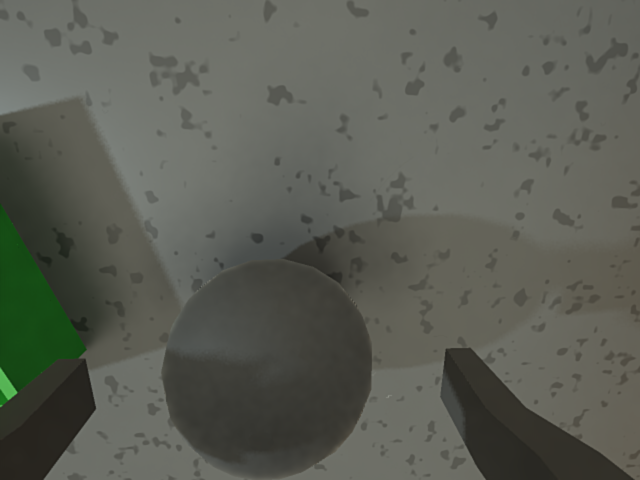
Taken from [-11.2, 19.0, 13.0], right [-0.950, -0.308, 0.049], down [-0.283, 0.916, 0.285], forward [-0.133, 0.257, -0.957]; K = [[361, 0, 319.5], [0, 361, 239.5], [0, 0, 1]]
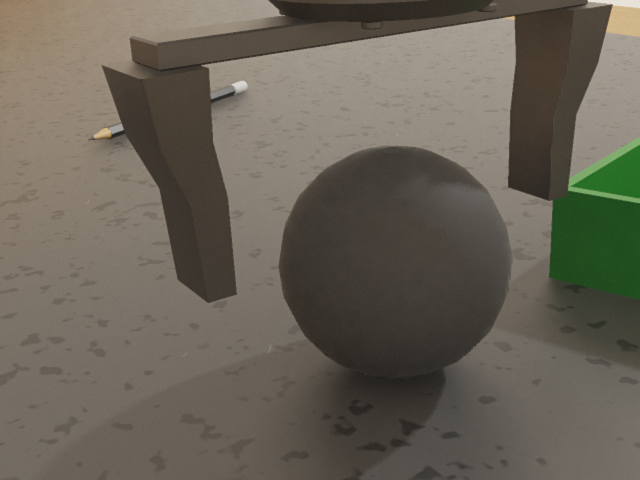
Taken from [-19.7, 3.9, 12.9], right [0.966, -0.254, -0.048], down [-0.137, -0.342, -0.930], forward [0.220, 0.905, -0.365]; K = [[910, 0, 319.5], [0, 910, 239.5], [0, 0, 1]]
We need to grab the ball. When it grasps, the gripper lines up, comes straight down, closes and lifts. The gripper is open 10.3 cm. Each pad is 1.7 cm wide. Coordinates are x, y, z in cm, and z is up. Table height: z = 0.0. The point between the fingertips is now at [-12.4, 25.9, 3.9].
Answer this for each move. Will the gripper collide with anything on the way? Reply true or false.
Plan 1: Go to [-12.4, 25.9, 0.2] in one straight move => true
